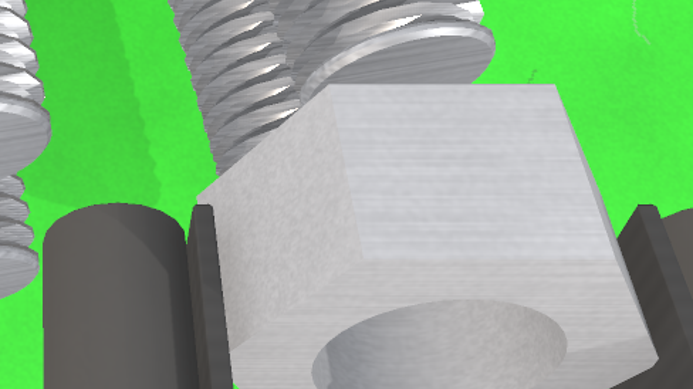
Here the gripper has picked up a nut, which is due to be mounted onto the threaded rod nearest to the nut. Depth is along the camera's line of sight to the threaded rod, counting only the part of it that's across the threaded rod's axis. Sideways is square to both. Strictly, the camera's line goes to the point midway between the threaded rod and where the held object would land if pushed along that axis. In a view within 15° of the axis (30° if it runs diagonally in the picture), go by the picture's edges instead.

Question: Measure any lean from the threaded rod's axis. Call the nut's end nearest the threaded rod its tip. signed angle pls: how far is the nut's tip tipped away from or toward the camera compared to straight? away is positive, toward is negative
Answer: +16.0°
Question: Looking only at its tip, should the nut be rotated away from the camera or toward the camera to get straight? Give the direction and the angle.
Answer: Toward the camera, 16.0°
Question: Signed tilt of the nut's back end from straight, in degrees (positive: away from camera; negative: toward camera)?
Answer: -16.0°
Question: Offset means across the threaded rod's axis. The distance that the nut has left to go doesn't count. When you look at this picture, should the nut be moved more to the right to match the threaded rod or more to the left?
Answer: right
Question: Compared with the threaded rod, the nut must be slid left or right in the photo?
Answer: Right
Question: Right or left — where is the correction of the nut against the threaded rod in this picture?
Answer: Right
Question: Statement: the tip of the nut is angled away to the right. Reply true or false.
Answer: true
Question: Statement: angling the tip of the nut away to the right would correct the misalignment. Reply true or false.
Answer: false
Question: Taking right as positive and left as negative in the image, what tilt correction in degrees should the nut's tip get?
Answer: -4.9°
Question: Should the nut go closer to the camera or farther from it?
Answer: Farther
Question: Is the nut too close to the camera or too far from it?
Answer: Too close
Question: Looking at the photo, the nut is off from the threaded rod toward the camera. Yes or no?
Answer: Yes
